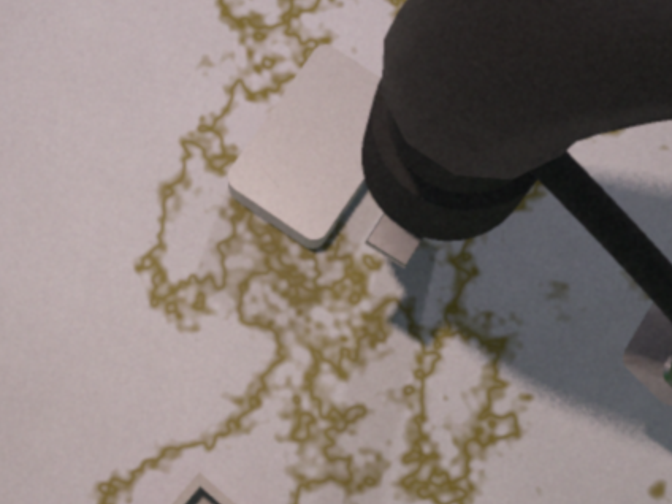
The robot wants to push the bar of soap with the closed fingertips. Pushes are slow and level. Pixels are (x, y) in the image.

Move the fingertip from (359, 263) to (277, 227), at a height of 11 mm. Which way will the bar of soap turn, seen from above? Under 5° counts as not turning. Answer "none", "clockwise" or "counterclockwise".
clockwise
